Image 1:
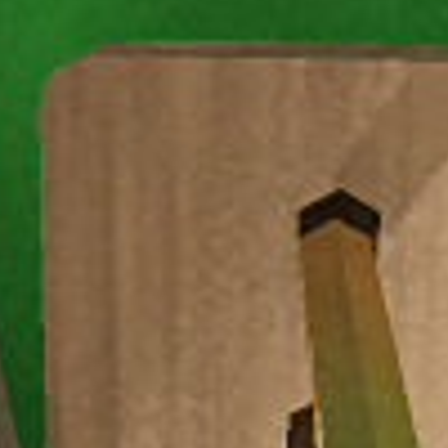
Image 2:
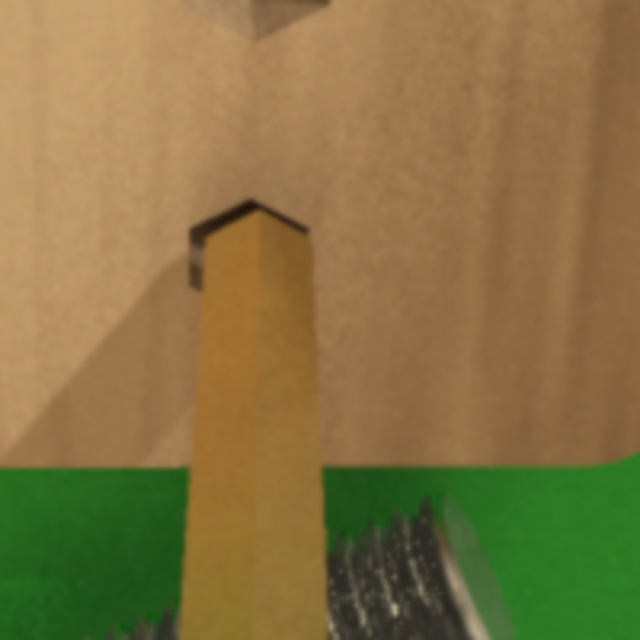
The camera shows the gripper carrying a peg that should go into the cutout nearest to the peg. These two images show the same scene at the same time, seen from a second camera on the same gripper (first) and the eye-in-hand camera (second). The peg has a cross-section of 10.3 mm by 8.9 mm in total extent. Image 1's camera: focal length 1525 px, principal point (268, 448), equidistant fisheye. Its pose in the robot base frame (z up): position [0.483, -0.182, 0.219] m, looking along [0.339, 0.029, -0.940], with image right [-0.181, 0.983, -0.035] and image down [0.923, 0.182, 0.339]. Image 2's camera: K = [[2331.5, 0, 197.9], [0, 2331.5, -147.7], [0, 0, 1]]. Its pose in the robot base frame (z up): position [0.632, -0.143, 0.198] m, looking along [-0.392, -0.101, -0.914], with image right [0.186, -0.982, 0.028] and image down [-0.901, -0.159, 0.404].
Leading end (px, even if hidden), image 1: (333, 255)
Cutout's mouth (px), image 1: (338, 233)
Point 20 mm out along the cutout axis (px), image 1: (340, 269)
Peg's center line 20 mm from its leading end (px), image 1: (345, 320)
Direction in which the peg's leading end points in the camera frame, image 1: [-0.03, -0.49, 0.87]
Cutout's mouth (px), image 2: (248, 257)
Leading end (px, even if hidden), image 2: (258, 263)
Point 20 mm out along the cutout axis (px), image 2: (260, 399)
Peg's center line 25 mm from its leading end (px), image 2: (257, 404)
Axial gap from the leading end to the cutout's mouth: 0.4 cm
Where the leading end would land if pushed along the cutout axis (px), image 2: (256, 237)
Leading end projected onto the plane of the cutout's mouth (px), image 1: (333, 248)
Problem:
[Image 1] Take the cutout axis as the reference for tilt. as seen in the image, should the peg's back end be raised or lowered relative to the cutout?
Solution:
it should be raised.
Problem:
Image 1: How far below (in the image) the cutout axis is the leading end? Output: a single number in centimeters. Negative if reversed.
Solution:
+0.2
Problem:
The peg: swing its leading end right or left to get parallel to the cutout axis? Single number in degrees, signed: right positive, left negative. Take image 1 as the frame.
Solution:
+3
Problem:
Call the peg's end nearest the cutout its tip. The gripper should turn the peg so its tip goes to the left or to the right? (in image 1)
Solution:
So the tip goes to the right.
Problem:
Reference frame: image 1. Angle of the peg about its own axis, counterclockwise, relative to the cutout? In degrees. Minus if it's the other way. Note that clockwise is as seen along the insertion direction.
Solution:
+1
